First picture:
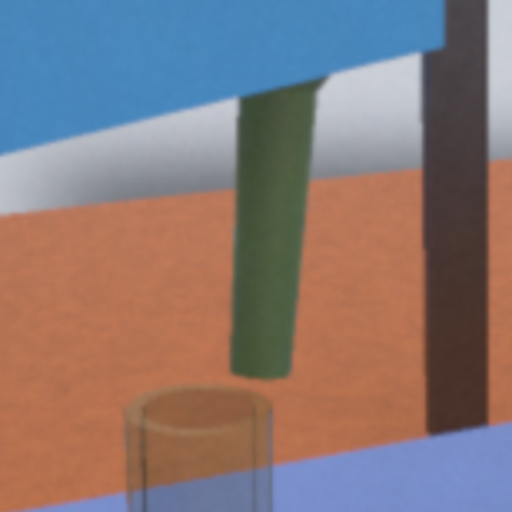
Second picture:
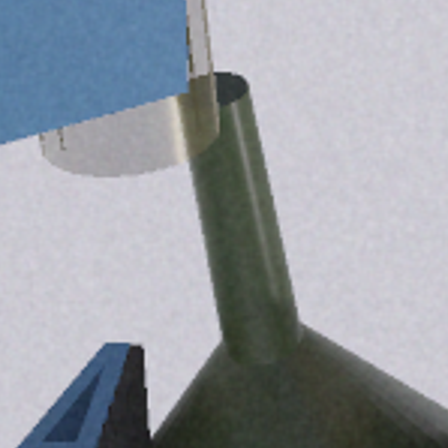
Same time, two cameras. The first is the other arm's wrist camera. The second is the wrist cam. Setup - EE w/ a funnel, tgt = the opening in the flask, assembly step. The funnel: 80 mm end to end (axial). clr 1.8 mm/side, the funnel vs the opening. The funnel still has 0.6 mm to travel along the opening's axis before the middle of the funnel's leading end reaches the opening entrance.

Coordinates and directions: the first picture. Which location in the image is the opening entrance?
(198, 408)

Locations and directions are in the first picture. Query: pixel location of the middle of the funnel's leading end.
(260, 372)

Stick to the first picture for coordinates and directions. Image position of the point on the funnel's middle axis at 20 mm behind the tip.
(270, 206)

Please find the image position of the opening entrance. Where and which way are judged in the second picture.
(131, 135)

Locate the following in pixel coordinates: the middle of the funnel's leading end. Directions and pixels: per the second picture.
(212, 90)

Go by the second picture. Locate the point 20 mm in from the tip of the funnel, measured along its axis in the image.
(244, 245)

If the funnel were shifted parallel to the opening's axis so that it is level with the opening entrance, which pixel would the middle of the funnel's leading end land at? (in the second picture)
(211, 85)

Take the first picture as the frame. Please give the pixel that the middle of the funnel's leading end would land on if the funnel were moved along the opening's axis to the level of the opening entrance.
(260, 377)

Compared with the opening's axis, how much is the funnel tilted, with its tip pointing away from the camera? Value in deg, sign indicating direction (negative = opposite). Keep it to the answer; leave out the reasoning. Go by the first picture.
-6

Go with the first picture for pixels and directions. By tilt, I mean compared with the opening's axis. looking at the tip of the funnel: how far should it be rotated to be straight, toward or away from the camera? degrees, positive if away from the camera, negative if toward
+6°

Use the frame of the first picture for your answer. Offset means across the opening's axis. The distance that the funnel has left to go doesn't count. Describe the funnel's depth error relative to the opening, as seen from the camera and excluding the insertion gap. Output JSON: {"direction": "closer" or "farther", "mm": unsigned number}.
{"direction": "farther", "mm": 10.2}

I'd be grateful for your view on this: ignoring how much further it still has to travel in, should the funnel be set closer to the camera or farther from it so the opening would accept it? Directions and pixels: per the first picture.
closer

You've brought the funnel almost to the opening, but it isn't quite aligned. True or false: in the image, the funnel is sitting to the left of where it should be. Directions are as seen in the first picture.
False

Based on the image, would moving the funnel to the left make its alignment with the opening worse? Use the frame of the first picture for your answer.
No

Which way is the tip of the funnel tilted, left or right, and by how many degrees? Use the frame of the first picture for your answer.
Left, 4 degrees

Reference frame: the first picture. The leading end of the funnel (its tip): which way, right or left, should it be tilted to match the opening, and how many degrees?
Right, 4°

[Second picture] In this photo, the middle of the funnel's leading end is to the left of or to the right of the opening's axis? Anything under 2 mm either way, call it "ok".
right

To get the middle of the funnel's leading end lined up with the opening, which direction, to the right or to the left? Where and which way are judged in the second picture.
left
